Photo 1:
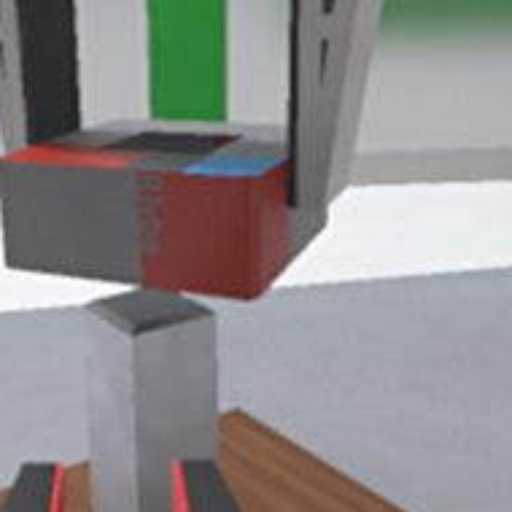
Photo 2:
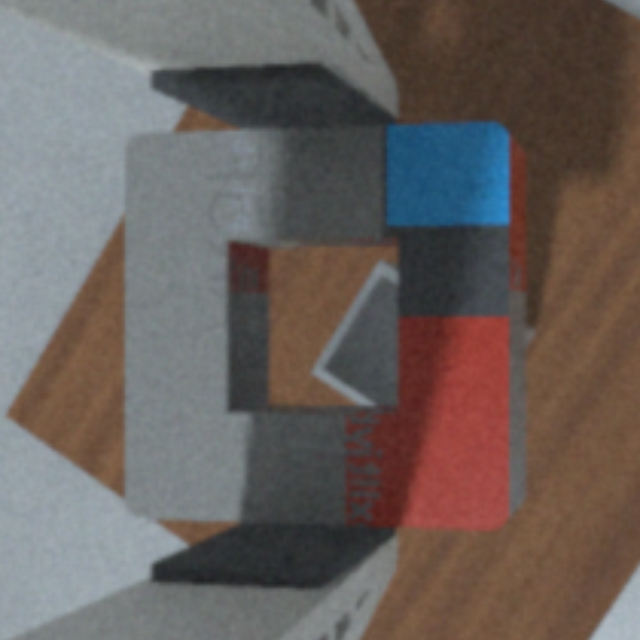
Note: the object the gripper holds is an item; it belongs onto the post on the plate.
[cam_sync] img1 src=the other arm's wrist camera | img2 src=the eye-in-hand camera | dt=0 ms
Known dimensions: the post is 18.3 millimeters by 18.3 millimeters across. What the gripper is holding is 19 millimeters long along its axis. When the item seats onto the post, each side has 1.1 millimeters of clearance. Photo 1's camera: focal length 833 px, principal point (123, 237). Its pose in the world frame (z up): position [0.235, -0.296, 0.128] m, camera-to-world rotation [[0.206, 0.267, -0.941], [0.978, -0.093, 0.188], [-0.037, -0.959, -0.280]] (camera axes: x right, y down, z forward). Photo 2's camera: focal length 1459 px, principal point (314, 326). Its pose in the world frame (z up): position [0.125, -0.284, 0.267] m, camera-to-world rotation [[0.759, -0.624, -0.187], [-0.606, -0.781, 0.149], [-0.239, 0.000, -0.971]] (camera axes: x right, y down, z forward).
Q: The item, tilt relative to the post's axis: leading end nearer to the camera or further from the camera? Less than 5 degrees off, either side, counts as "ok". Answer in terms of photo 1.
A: ok
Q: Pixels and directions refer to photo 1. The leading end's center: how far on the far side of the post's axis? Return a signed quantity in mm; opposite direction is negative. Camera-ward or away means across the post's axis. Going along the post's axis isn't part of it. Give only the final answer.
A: 3.0
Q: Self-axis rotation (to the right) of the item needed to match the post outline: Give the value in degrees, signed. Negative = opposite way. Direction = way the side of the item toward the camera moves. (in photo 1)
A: -32
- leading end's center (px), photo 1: (174, 245)
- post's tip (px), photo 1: (147, 302)
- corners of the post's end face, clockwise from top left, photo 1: (91, 299), (159, 282), (205, 305), (133, 324)
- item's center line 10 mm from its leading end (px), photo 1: (173, 192)
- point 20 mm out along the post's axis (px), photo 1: (144, 196)
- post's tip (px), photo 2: (398, 352)
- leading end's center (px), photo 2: (346, 326)
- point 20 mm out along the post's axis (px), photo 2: (368, 355)
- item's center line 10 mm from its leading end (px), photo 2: (329, 326)
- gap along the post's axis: 9.9 mm
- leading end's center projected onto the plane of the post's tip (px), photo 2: (362, 326)
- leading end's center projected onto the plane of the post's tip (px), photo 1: (175, 295)
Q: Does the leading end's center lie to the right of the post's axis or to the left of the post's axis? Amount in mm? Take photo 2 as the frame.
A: 4.9 mm left
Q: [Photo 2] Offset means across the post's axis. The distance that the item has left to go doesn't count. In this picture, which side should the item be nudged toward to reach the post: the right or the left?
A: It should be nudged toward the right.
